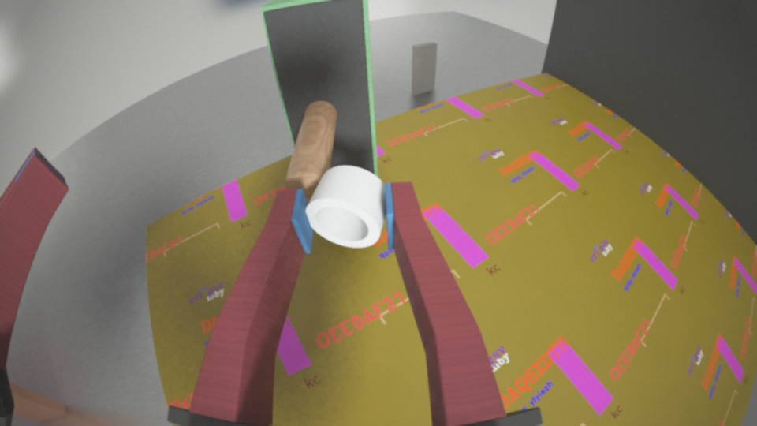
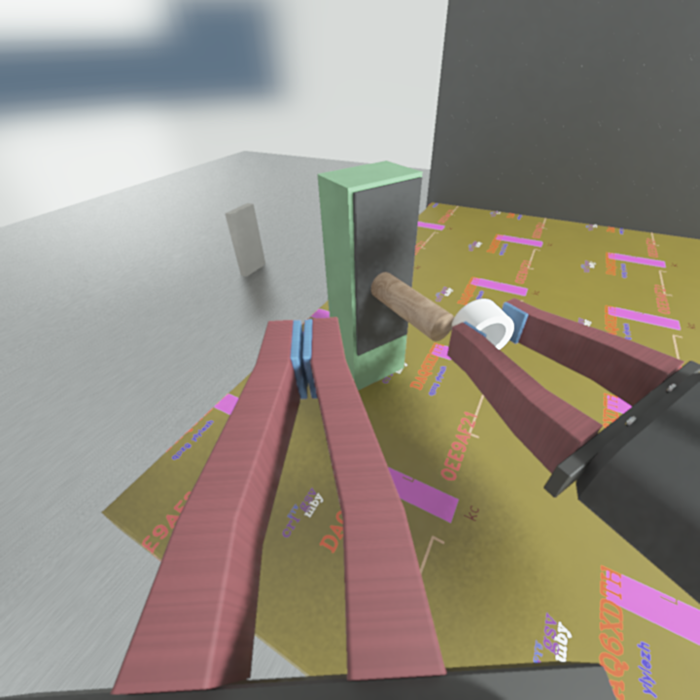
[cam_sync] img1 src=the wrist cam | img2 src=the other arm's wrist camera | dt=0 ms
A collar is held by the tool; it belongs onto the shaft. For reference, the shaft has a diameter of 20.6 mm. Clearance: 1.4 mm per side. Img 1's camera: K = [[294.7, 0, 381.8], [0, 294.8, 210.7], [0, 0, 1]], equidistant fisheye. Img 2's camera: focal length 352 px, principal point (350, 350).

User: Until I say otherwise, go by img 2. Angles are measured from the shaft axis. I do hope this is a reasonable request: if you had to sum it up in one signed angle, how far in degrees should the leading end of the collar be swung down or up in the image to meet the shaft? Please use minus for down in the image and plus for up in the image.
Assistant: -11.6°

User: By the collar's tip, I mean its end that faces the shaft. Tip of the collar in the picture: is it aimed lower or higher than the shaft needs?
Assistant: higher

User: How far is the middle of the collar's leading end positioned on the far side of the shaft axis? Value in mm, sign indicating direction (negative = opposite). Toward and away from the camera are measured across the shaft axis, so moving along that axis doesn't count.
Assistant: 18

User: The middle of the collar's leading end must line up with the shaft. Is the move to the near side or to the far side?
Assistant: near side

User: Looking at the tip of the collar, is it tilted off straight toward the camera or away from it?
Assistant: Away
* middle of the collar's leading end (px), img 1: (354, 192)
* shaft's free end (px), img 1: (305, 187)
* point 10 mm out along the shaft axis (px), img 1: (303, 203)
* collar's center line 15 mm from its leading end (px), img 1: (344, 217)
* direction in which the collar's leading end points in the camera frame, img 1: [0.23, -0.76, 0.61]
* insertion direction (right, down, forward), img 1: [-0.05, -0.76, 0.65]
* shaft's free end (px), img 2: (442, 328)
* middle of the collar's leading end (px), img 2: (473, 320)
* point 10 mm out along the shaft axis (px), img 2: (453, 336)
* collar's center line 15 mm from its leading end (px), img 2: (486, 333)
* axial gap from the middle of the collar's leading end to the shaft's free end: 5 mm
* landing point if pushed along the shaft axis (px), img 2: (468, 316)
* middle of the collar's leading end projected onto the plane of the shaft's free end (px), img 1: (355, 185)
